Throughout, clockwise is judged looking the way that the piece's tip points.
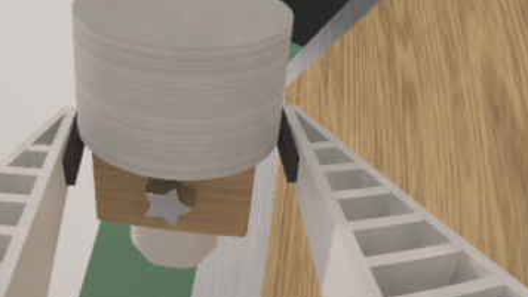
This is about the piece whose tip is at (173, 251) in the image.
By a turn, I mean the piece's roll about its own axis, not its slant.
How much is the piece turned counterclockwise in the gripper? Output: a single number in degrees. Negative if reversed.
-8
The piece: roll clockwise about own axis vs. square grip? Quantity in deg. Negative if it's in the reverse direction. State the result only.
8
